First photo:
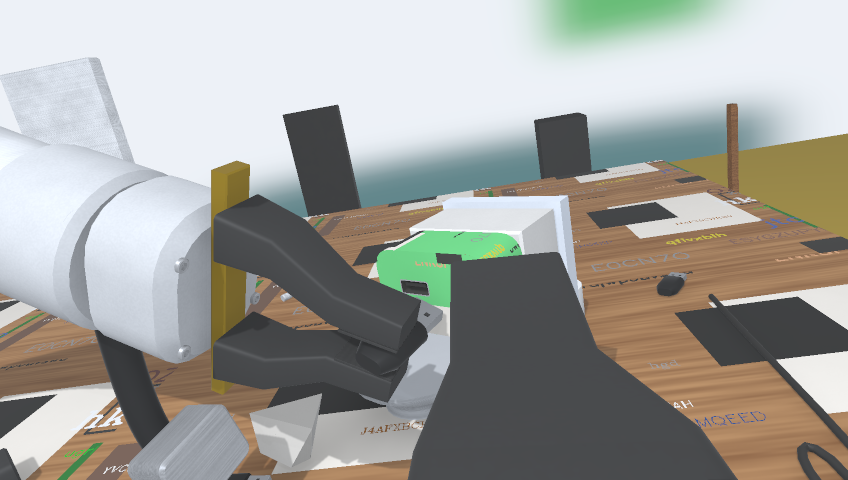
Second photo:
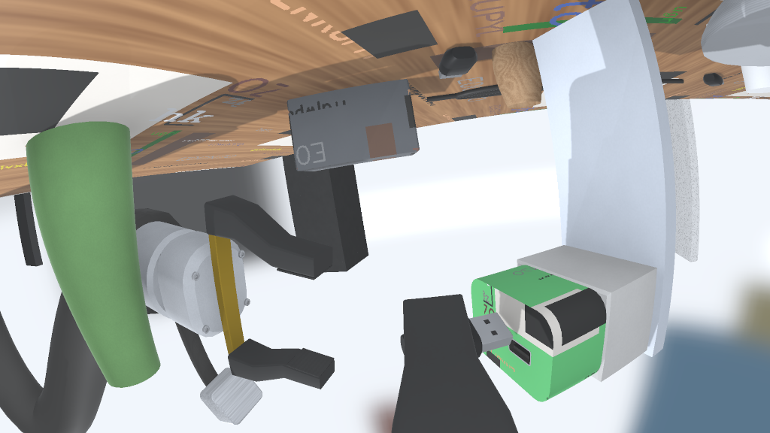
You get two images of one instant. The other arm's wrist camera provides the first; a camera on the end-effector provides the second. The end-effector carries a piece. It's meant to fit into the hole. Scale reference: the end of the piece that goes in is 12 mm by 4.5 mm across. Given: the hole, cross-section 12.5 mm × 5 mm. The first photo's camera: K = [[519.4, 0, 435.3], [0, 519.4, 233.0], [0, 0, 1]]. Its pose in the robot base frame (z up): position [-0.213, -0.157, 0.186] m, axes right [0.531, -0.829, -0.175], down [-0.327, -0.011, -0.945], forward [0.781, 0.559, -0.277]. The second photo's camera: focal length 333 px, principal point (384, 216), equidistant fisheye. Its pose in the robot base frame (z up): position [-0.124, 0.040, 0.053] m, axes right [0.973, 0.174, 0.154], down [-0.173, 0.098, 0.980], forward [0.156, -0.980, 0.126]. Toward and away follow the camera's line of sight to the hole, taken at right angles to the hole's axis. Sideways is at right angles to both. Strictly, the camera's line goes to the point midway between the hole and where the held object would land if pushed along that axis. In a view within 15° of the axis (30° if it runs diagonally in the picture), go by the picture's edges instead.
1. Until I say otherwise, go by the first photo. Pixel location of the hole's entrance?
(414, 287)
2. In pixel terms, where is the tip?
(429, 307)
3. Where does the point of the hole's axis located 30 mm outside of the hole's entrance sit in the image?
(359, 324)
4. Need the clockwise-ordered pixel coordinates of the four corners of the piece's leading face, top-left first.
(416, 296), (443, 310), (442, 319), (415, 305)
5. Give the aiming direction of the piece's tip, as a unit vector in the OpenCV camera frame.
[0.55, -0.41, 0.73]
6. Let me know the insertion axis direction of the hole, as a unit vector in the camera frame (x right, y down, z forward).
[0.57, -0.33, 0.75]
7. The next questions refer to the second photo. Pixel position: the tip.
(503, 328)
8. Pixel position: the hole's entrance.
(519, 350)
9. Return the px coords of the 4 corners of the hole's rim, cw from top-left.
(509, 337), (530, 352), (529, 365), (509, 349)
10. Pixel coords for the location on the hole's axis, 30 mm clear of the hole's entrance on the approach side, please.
(435, 381)
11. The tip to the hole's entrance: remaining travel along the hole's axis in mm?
1.9 mm
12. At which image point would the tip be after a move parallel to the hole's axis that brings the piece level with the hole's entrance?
(508, 326)
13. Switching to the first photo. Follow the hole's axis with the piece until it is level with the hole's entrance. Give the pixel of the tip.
(432, 305)
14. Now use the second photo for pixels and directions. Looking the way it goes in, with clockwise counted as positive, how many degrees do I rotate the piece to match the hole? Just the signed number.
-22
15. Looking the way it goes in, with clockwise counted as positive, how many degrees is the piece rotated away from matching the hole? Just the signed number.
+22
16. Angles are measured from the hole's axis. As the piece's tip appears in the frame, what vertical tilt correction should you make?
Tip tilted up
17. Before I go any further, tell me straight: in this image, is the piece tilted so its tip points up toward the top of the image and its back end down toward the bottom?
No
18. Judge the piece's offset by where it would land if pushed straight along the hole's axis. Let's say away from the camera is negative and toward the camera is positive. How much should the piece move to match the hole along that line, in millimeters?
+1.7 mm
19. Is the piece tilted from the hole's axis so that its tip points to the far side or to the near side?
Far side
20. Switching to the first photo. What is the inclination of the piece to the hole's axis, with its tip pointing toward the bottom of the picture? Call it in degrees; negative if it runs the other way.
-5
